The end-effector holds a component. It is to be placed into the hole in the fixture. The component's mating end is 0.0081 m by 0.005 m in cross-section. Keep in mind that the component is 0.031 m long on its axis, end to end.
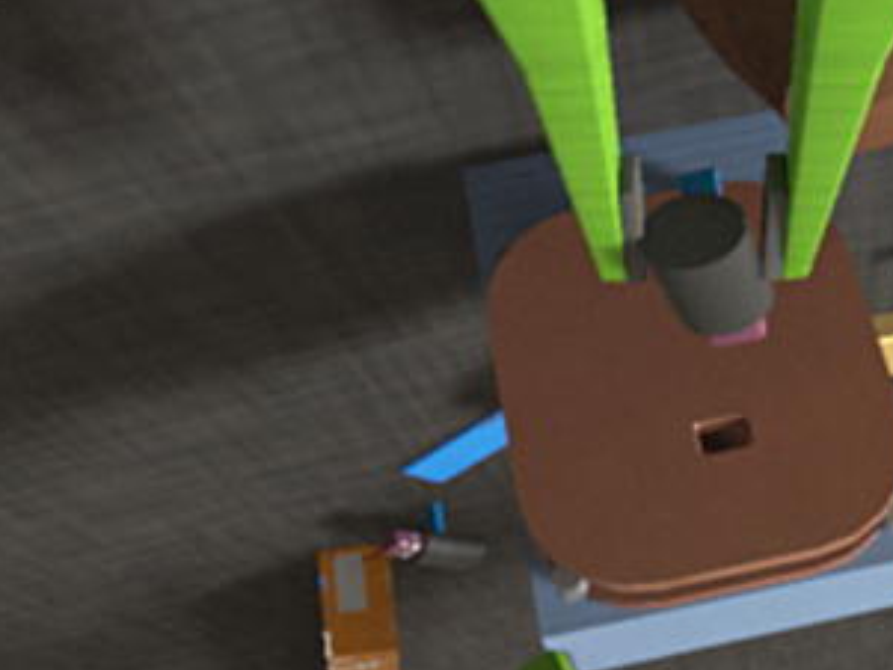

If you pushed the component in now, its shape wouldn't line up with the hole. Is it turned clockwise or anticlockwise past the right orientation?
It's turned clockwise past it.
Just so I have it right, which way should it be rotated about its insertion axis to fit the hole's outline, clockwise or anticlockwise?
Anticlockwise
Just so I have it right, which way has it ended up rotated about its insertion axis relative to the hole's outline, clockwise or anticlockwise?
Clockwise
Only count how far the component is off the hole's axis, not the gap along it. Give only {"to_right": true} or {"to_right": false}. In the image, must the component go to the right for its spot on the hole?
{"to_right": false}
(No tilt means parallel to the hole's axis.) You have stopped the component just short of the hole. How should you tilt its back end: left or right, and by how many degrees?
Right, 10°
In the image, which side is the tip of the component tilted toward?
Right
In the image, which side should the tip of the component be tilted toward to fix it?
Left
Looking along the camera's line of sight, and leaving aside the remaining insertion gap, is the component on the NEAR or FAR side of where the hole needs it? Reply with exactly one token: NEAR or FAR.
FAR
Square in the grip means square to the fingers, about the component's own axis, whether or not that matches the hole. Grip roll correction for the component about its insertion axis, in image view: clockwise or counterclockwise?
clockwise
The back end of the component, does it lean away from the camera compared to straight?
No
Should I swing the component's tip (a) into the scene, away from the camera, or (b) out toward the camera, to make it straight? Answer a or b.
b
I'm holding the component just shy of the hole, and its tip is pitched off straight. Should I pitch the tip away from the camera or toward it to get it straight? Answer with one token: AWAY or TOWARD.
TOWARD
